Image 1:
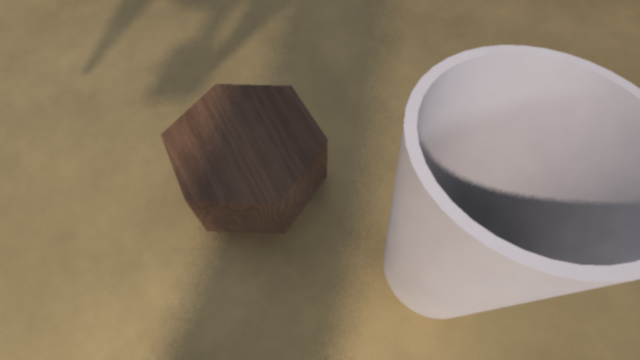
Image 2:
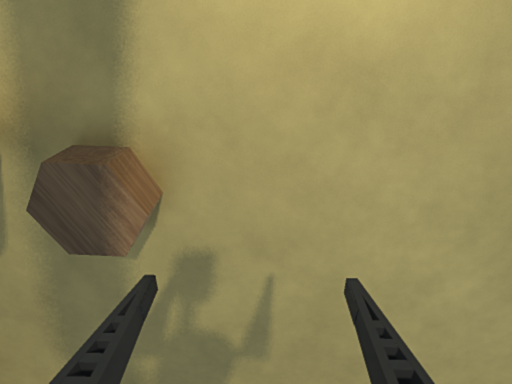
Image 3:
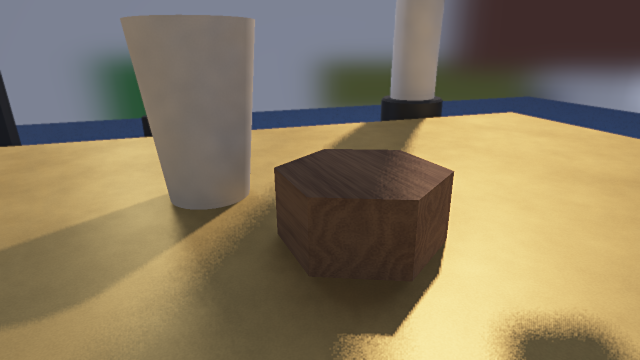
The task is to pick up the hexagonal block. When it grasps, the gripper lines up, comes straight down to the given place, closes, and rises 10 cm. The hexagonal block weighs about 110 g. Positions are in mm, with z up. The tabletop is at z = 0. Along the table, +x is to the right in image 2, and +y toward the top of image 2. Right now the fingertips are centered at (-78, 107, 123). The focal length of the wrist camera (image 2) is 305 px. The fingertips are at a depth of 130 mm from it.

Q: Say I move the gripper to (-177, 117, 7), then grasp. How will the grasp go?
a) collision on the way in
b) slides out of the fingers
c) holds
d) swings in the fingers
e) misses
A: a
